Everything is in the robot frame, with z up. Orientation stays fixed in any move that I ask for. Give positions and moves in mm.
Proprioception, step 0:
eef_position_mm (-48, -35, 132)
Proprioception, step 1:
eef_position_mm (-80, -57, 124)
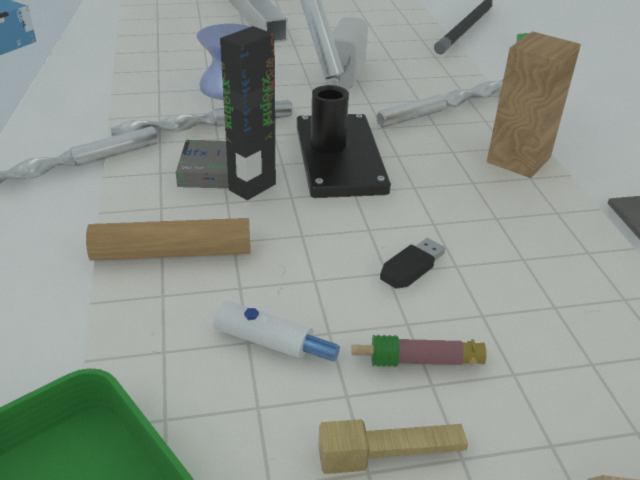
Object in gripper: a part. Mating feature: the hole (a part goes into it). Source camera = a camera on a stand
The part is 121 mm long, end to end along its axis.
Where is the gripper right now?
(-80, -57, 124)
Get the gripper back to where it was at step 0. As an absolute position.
(-48, -35, 132)
